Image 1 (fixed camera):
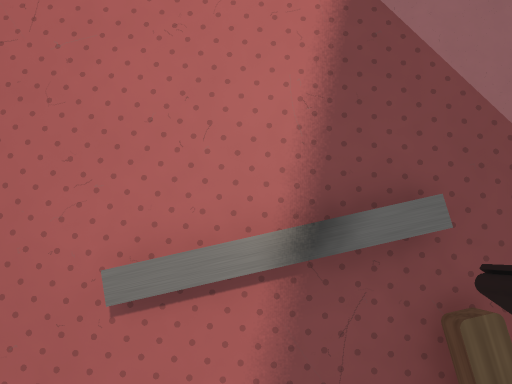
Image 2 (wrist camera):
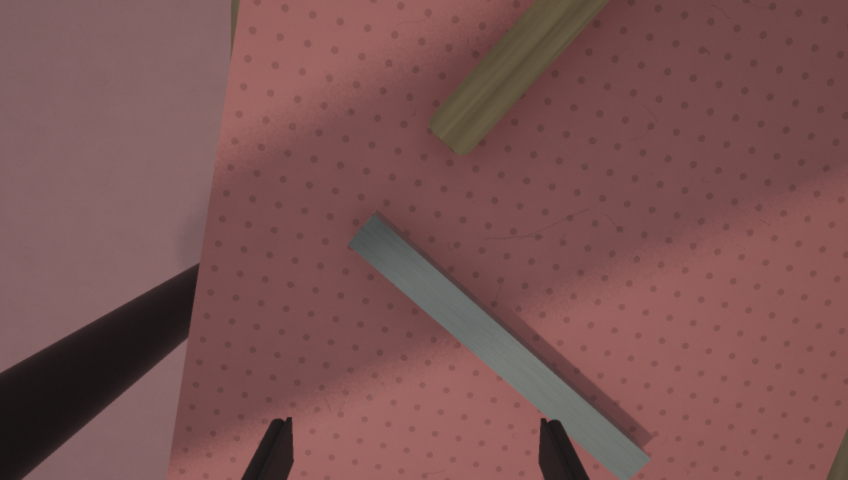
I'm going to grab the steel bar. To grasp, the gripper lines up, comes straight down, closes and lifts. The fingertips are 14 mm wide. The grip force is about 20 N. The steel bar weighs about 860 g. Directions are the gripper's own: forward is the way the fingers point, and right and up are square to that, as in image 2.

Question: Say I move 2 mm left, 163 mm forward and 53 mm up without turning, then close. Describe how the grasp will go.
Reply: The fingers miss it, and close on air.

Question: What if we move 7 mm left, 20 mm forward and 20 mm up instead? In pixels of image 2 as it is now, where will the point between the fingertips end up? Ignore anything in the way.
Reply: (395, 346)

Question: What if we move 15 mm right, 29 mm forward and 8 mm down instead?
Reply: (461, 414)
